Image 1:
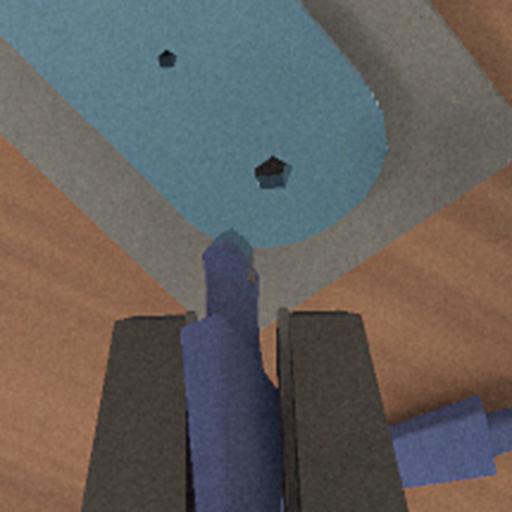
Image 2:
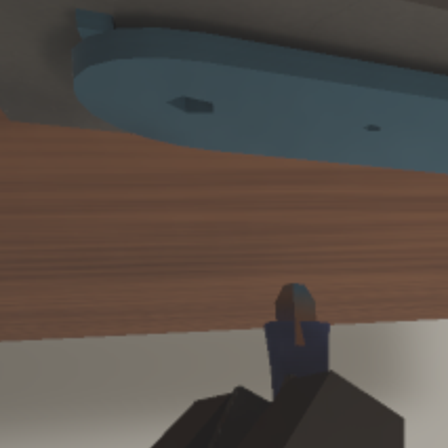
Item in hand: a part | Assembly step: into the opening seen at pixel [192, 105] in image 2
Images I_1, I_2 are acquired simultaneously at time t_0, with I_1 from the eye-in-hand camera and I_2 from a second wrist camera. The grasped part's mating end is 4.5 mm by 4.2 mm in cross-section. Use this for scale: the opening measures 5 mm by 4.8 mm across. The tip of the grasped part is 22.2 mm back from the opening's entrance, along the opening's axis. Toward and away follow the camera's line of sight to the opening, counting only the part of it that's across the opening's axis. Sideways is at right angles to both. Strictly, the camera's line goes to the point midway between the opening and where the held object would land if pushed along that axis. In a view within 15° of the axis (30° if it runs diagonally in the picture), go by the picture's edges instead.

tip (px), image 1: (230, 237)
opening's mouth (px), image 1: (272, 173)
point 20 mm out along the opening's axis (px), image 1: (296, 267)
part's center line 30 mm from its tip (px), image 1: (236, 450)
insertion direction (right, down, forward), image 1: [-0.07, -0.56, 0.83]
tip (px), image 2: (294, 285)
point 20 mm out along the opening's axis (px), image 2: (204, 269)
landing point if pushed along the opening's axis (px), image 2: (281, 109)
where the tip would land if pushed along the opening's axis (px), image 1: (211, 134)

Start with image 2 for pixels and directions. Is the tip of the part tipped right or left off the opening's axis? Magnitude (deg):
right, 1 degree

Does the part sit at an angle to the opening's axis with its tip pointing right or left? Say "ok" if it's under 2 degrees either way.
ok

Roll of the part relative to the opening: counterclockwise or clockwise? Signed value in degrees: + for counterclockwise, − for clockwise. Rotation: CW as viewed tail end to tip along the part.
-9

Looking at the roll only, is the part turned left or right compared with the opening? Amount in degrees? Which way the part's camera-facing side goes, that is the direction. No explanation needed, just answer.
right, 9 degrees

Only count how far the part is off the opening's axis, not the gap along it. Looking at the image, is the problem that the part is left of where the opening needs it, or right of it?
It's right of it.

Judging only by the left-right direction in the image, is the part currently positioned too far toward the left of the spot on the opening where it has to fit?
No

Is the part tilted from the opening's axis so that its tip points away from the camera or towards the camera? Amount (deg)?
away, 7 degrees

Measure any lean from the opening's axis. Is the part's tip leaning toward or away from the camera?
It's leaning away from the camera.

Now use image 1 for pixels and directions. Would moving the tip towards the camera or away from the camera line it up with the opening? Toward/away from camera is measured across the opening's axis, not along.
away

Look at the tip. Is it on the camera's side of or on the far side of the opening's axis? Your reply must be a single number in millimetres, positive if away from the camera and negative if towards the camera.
-7.4

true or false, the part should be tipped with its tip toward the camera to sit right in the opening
false

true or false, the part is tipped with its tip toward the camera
true
